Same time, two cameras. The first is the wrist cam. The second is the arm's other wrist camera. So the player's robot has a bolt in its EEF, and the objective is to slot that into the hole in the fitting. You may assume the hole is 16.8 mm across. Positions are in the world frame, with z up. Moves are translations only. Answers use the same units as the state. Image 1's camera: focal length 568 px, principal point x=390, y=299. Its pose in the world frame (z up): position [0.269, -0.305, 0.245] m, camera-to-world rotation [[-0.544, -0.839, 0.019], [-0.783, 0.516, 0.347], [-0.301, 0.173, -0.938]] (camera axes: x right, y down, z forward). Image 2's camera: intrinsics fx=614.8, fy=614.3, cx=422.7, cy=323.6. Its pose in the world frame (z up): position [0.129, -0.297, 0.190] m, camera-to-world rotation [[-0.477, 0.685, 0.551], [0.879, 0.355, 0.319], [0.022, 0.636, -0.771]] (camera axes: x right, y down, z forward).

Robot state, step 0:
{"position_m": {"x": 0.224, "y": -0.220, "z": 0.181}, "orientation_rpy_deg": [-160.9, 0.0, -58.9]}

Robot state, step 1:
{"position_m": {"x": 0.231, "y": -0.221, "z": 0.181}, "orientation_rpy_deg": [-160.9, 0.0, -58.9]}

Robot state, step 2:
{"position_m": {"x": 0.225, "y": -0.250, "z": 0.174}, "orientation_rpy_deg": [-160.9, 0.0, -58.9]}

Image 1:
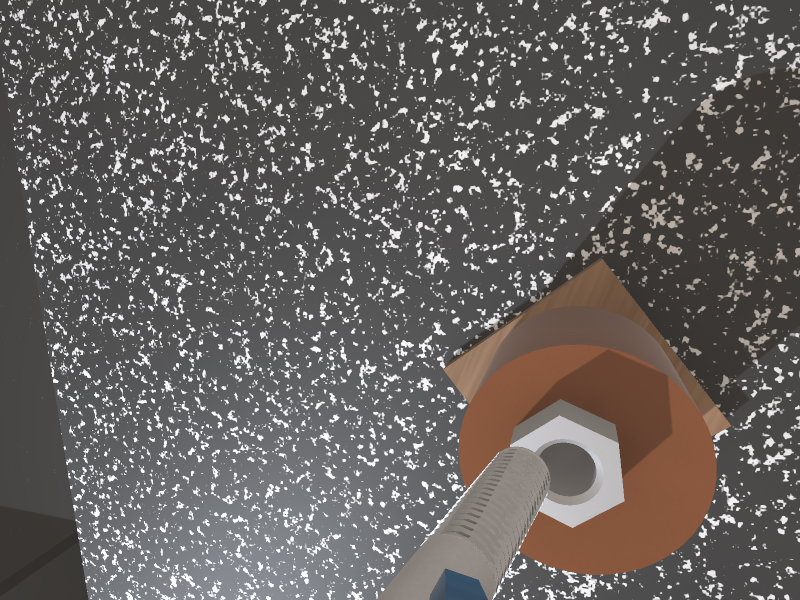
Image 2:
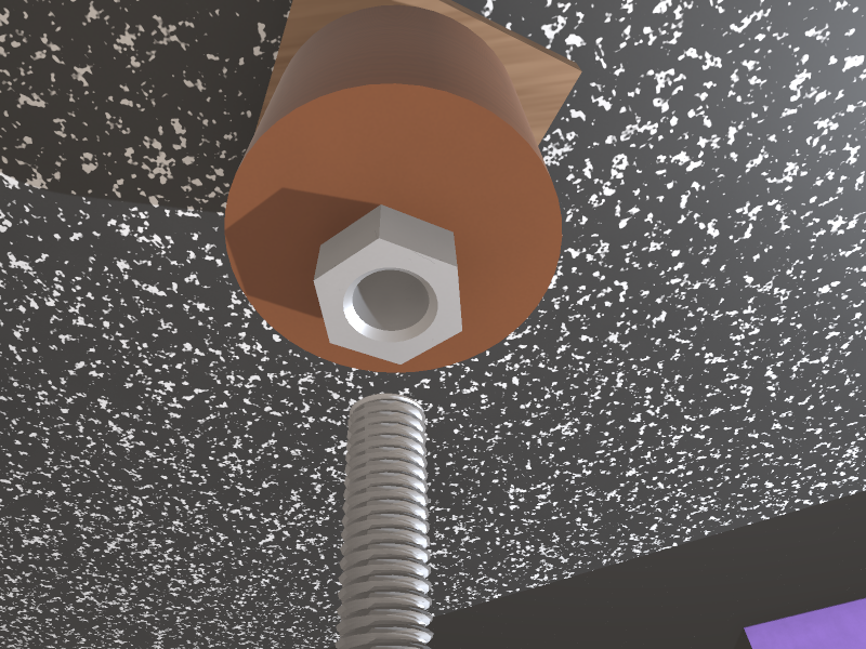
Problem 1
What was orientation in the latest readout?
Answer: [-160.9, 0.0, -58.9]

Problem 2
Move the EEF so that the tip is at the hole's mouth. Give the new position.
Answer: {"x": 0.213, "y": -0.256, "z": 0.155}

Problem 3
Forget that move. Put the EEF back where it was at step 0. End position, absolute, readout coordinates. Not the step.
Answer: {"x": 0.224, "y": -0.220, "z": 0.181}

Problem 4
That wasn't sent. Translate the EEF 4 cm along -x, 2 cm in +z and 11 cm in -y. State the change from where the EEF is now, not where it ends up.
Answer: {"x": -0.040, "y": -0.110, "z": 0.020}
